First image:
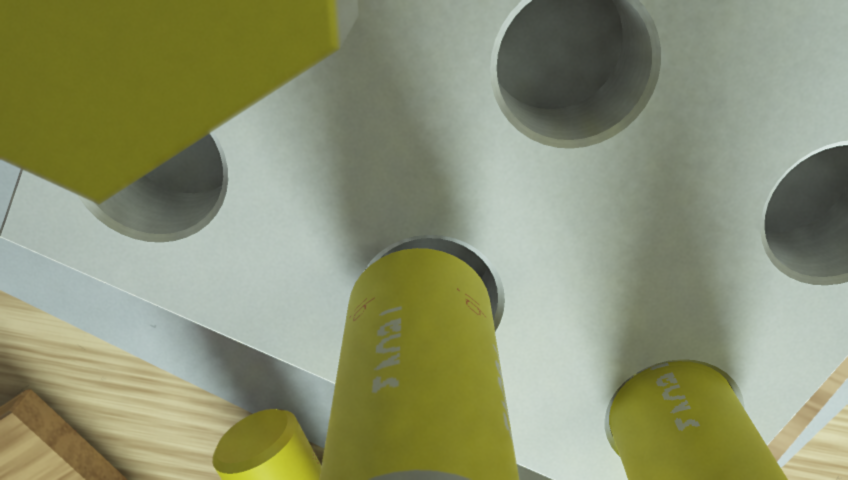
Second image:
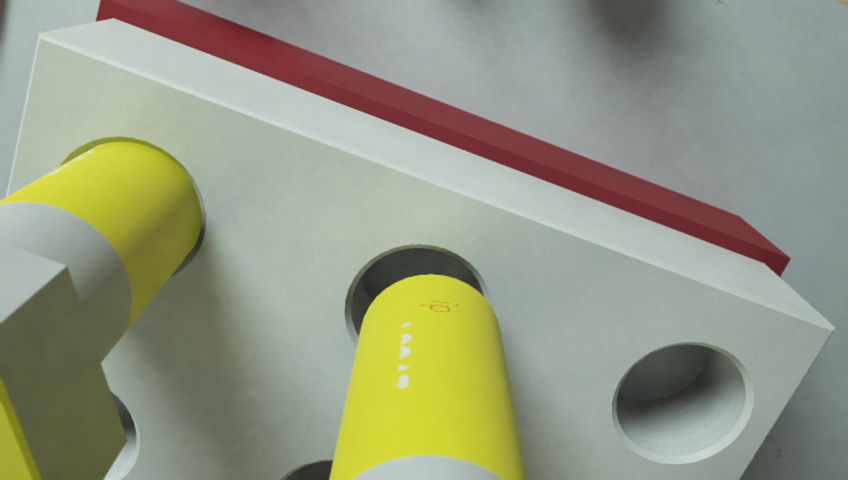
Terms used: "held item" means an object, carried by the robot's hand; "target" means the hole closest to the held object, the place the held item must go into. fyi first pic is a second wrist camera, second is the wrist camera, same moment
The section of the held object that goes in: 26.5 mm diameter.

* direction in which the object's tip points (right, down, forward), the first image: [-0.01, -0.43, 0.90]
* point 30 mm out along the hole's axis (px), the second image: (416, 394)
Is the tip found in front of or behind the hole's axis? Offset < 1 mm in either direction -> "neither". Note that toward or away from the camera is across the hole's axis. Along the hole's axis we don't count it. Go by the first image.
in front
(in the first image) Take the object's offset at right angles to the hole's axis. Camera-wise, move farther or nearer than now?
Farther
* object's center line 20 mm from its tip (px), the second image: (429, 388)
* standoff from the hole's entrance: 5.5 mm
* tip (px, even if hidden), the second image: (430, 335)
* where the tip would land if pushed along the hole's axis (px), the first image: (419, 292)
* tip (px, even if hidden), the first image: (419, 306)
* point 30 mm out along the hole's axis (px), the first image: (431, 393)
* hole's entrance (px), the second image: (418, 313)
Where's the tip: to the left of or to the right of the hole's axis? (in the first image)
left
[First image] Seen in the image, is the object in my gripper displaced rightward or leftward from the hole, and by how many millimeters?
Leftward, 2.1 mm
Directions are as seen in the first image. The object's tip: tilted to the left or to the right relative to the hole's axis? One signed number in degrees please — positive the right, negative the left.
0
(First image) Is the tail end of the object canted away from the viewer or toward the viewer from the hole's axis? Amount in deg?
1° away
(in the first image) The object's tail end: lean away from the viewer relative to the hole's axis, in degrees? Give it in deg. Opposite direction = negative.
1
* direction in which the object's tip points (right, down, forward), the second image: [0.01, -0.32, 0.95]
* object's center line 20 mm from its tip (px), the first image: (419, 368)
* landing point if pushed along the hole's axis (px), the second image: (430, 322)
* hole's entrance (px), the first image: (430, 302)
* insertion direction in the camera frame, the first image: [0.00, -0.41, 0.91]
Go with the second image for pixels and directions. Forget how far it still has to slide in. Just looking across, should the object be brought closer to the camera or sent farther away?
closer
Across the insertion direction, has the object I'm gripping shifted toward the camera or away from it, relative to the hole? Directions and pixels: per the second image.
It has shifted away from the camera.
